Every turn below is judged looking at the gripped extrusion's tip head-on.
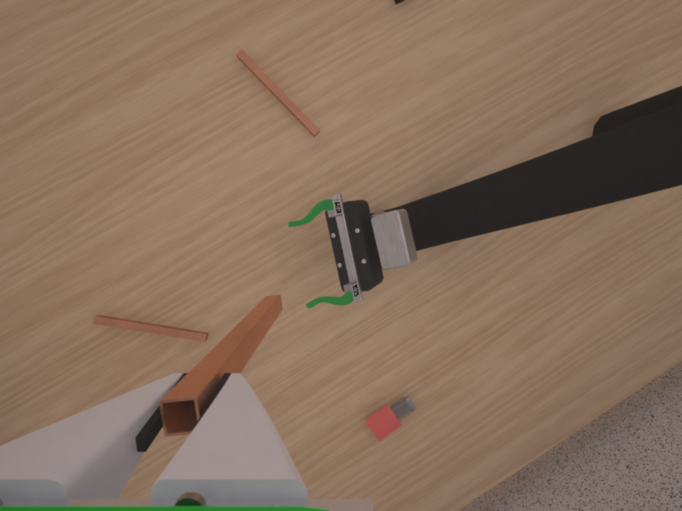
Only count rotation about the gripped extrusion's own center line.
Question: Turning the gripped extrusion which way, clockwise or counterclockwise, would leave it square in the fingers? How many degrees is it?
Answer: counterclockwise, 6 degrees

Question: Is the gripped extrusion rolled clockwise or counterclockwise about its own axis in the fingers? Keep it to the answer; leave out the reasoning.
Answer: clockwise
